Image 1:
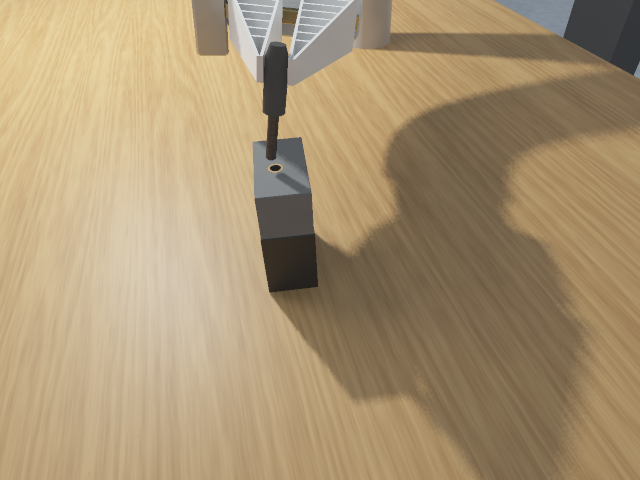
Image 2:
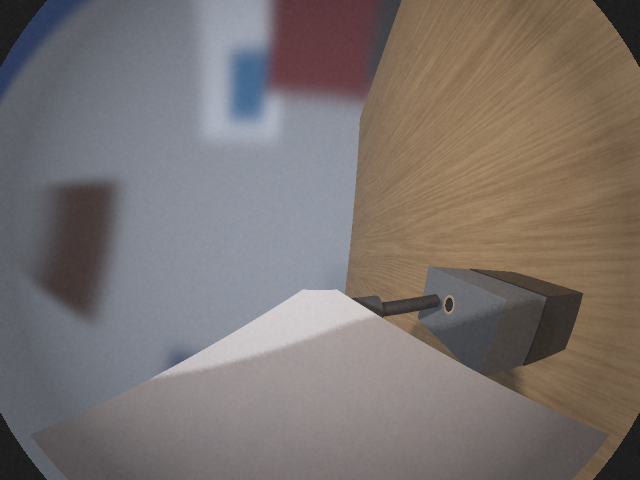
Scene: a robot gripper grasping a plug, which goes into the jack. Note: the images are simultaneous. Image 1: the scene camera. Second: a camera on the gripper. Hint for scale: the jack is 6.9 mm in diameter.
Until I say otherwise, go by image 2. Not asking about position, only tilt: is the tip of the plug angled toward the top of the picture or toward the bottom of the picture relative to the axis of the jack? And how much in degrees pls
10° up
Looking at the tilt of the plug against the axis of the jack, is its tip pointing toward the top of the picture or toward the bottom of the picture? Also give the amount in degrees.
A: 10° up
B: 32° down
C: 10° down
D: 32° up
A
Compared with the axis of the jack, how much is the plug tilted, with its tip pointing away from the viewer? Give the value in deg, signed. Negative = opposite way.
0
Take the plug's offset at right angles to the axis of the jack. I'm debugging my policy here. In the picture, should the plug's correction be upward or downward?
Downward
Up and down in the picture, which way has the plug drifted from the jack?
Up
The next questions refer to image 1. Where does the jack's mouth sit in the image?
(275, 168)
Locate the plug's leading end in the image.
(270, 158)
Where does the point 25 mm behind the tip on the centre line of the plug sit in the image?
(273, 120)
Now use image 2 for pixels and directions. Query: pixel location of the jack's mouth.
(449, 304)
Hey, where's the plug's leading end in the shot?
(437, 300)
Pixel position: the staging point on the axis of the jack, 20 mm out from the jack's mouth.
(413, 304)
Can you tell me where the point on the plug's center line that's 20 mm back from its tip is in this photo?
(399, 307)
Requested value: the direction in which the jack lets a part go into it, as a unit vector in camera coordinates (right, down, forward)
[0.99, 0.11, 0.02]
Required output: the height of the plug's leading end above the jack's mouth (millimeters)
7
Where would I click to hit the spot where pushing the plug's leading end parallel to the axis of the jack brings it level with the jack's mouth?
(449, 300)
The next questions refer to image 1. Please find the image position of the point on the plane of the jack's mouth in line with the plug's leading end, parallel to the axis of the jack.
(272, 168)
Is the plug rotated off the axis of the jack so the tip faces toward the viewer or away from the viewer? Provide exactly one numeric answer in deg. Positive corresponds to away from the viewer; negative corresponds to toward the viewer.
-3
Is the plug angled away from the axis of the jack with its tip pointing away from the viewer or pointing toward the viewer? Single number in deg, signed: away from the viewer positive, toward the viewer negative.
-3
